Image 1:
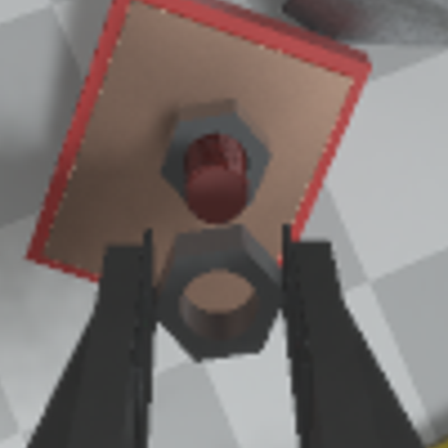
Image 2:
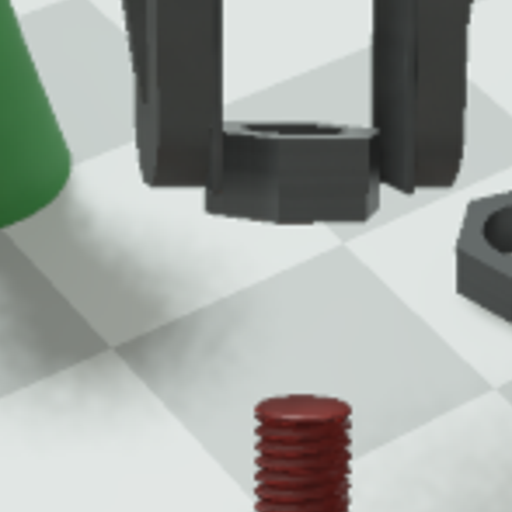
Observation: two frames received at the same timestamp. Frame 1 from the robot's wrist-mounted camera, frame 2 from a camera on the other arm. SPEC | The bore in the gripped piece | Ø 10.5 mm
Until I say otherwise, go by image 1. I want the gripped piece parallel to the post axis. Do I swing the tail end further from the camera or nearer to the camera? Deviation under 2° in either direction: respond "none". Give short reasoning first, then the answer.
If it were straight, the gripped piece would be seen about 24° from end-on
It's seen about 25° from end-on
Its tail end leans 25 - 24 = 1° further from the camera, so its leading end points nearer to the camera
So: none

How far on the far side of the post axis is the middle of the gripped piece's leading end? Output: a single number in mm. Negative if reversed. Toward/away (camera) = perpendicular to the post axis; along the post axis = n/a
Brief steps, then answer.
Image 1: leading end at [218, 279], post at [216, 196]
Image 2: leading end at [294, 212], post at [303, 405]
Let g be the gap along the axis, d the offset away from image 1's camera, and s the offset to the right in image 1
s ≈ -0.1 mm
In image 1 it looks 11.7 mm out along the axis: 0.35 g + 0.94 d = 11.7
In image 2 it looks 19.6 mm out along the axis: 0.97 g + 0.23 d - 0.05 s = 19.6
Solving: g = 18.9 mm, d = 5.4 mm
So: 5.4
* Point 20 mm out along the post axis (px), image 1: [218, 246]
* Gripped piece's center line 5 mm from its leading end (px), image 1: [218, 294]
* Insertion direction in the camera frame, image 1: [-0.01, -0.37, 0.93]
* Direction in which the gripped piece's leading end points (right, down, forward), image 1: [-0.01, -0.39, 0.92]
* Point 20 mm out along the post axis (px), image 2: [305, 211]
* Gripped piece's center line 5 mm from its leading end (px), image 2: [294, 163]
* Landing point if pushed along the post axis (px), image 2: [292, 392]
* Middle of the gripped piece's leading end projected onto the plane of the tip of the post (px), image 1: [217, 228]

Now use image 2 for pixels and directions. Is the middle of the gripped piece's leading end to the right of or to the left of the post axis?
Left

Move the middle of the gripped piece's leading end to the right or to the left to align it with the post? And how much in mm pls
Right, 1.1 mm

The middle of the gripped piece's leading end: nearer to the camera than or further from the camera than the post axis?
Further

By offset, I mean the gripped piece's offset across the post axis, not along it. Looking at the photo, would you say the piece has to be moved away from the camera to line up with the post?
No
